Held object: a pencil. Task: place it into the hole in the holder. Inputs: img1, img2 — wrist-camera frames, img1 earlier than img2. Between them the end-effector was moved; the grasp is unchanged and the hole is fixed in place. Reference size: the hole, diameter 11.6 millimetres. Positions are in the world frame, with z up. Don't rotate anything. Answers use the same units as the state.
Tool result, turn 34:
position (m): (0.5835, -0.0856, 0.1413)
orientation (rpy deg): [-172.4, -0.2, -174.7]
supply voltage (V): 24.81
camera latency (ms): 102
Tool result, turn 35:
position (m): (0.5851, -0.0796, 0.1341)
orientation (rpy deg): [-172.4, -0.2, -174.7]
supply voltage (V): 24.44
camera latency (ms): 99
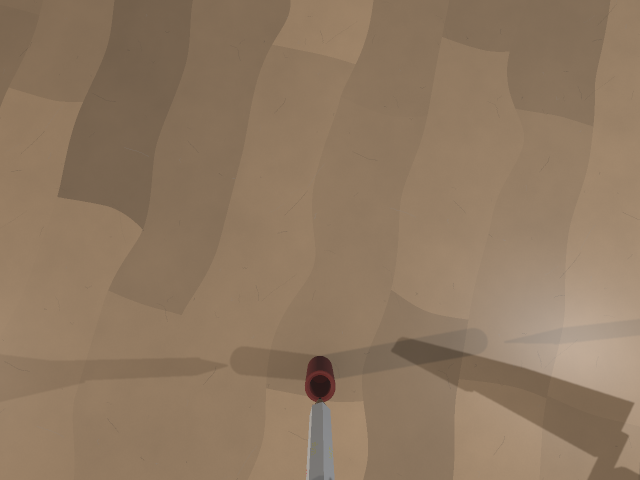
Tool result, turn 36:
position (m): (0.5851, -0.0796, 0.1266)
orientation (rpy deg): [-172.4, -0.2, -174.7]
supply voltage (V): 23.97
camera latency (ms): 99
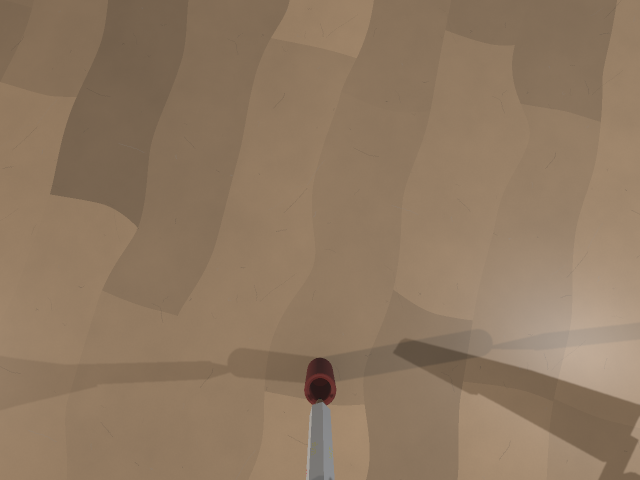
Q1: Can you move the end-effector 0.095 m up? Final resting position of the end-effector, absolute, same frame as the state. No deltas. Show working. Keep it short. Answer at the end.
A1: Now at (0.5851, -0.0796, 0.1266)
Move by (0.0000, 0.0000, 0.0950)
x: 0.5851 + 0.0000 = 0.5851
y: -0.0796 + 0.0000 = -0.0796
z: 0.1266 + 0.0950 = 0.2216
So: (0.5851, -0.0796, 0.2216)
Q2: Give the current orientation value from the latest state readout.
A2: [-172.4, -0.2, -174.7]
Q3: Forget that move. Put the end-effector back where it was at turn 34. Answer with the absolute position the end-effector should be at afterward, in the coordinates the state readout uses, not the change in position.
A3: (0.5835, -0.0856, 0.1413)
